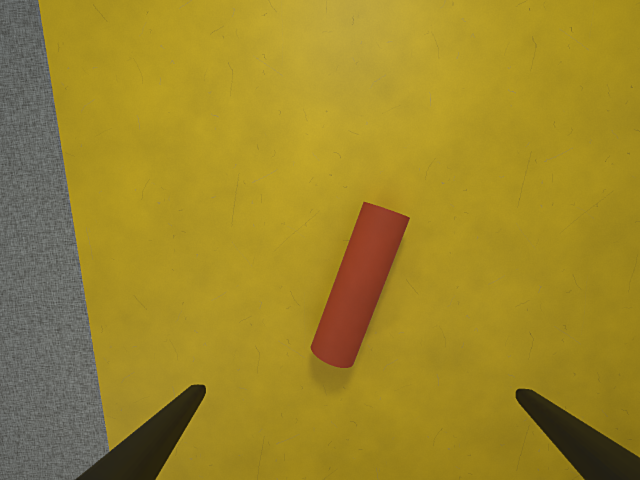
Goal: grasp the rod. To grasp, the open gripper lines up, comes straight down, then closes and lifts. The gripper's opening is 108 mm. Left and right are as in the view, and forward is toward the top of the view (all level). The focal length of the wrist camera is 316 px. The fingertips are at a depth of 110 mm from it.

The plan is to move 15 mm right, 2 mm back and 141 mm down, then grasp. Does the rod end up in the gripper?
No.

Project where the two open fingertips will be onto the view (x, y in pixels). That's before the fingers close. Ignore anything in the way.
[293, 288] and [429, 289]

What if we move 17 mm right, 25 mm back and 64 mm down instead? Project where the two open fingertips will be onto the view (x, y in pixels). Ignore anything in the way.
[282, 365] and [476, 367]

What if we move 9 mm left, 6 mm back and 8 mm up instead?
[171, 421] and [502, 427]

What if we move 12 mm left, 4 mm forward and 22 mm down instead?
[196, 351] and [454, 353]

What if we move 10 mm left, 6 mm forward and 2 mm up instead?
[174, 376] and [491, 380]
